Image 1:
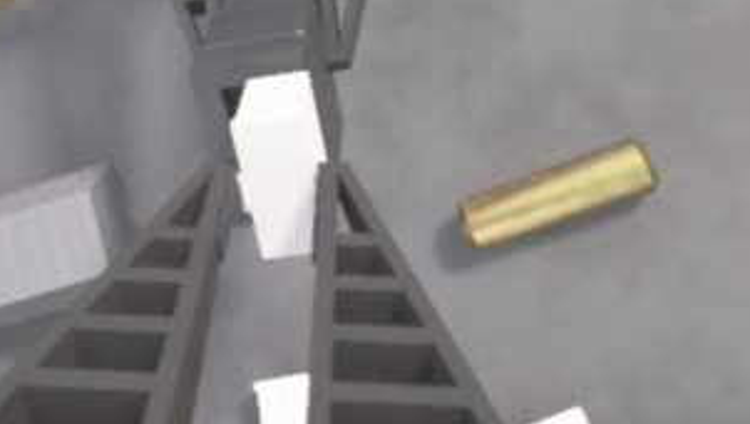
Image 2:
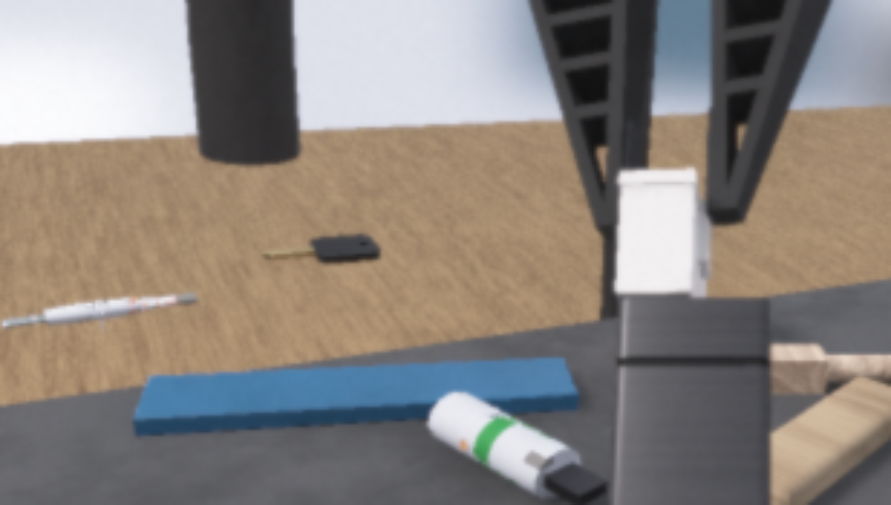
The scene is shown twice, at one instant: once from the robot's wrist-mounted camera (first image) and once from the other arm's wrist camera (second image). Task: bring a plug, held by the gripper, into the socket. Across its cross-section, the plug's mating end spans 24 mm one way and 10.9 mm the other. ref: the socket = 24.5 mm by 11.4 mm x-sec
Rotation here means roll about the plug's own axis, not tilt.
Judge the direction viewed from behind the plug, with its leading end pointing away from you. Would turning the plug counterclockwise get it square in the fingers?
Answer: no
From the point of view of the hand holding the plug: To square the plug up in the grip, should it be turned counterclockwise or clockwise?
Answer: clockwise
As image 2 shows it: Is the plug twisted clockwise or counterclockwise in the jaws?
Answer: clockwise
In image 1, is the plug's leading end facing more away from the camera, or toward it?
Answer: away
